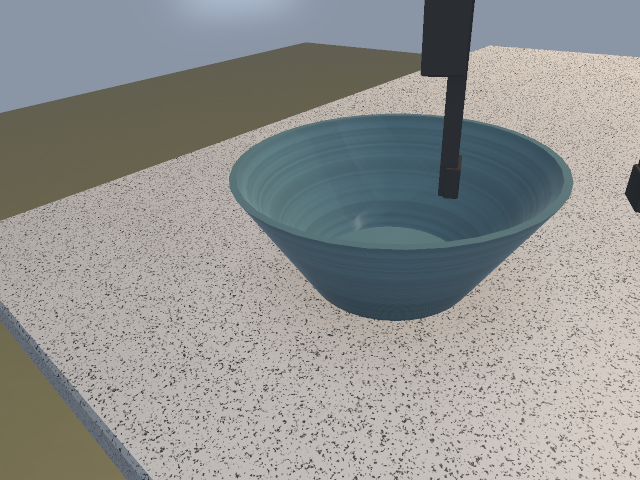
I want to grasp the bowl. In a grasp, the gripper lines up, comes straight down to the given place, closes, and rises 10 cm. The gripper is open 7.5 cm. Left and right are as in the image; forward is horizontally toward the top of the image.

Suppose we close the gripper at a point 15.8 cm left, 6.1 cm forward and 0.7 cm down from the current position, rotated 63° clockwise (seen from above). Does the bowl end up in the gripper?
No.
